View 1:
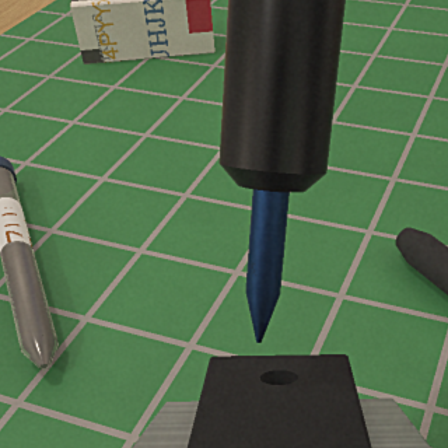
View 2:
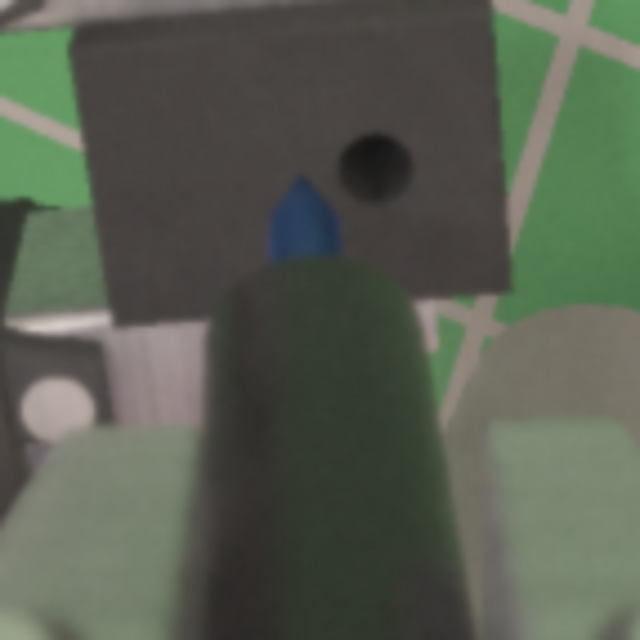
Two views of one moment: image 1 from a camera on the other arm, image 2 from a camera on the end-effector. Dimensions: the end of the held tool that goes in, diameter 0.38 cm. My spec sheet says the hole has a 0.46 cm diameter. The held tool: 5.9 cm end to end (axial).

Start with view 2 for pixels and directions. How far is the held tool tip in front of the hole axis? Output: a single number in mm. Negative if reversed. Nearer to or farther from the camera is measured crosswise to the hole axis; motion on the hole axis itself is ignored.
+1.7

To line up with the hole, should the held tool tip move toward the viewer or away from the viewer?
Away

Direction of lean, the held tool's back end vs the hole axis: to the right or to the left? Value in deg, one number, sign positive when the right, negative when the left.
+3

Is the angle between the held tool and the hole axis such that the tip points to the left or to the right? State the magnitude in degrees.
3° left

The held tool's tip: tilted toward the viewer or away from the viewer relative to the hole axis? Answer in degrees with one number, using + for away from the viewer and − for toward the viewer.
-6

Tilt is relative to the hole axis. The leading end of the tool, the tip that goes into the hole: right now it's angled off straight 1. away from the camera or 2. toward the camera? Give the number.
2

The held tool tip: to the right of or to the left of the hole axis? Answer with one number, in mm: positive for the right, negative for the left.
-4.3

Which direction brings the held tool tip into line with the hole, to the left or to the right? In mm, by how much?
4.3 mm right
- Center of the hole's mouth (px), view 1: (278, 377)
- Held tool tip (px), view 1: (258, 342)
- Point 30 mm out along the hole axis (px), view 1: (273, 113)
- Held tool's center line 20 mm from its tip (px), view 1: (274, 156)
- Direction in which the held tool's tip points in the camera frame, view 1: [-0.09, 0.93, 0.34]
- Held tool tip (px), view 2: (301, 179)
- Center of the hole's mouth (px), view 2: (375, 169)
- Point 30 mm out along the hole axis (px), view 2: (386, 396)
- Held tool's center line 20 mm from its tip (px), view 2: (316, 364)
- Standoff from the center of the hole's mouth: 6.2 mm
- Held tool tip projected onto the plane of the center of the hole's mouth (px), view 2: (302, 142)
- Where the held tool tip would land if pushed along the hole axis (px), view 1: (260, 392)

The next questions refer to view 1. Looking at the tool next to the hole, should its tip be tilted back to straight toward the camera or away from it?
Its tip should be tilted back away from the camera.

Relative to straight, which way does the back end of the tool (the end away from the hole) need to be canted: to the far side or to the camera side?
Camera side
